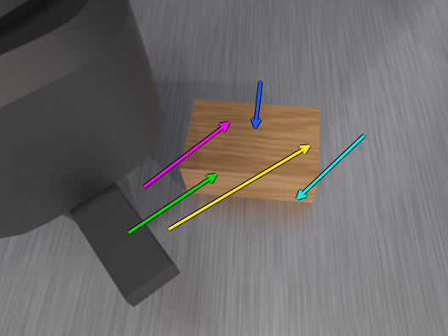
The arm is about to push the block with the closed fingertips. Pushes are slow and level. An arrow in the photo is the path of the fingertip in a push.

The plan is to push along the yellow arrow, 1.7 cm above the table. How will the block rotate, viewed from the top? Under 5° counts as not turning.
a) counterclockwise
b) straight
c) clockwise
a
